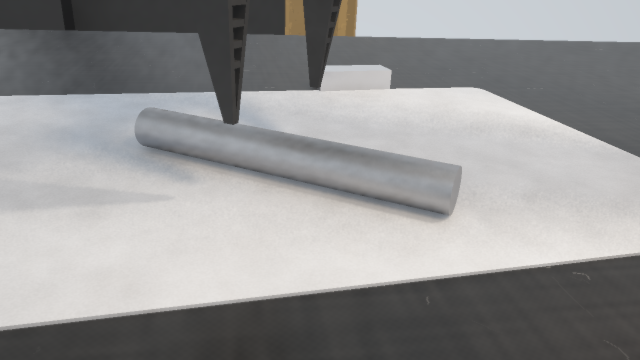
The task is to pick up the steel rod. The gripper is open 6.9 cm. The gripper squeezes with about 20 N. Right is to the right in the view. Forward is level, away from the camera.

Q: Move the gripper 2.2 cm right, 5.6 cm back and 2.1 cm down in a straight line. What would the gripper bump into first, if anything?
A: The steel rod
